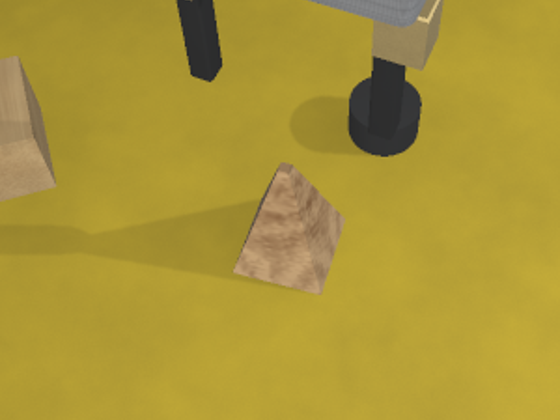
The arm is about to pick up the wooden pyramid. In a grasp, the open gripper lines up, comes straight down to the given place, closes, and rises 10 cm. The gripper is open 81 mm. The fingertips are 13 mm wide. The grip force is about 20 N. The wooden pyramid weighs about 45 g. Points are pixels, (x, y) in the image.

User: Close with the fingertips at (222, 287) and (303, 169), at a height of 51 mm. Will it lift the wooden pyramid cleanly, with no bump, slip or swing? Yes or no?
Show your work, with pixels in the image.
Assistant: Way in: clear.
The fingers overlap it by 26 mm from their tips.
Width at the pads: 21 mm
Once gripped, the pads press on it about 20° from head-on.
Weight: about 45 g
Center of mass: (288, 225), 1 mm horizontally from the middle of where it's gripped
The pads can hold that.
Answer: Yes
